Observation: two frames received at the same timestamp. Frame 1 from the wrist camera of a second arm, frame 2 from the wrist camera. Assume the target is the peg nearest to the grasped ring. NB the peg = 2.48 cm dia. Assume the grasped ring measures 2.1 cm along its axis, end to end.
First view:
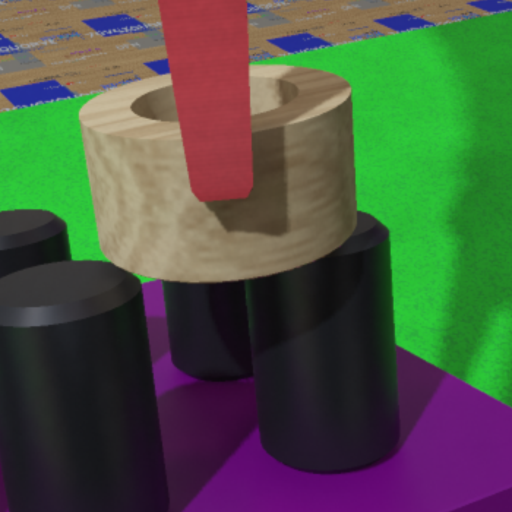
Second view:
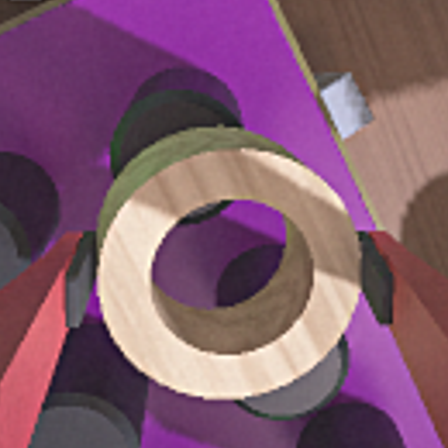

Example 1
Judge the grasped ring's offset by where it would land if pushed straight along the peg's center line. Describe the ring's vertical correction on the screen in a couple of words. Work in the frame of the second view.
Move it up
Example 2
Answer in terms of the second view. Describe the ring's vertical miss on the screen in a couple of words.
Too far down
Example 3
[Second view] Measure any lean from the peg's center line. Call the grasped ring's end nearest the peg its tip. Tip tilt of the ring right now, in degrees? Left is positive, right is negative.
+7.3°
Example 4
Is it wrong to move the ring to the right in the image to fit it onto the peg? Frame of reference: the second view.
Yes
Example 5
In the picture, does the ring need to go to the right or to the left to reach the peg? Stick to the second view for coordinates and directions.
It needs to go to the left.
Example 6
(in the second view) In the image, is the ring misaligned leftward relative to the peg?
No
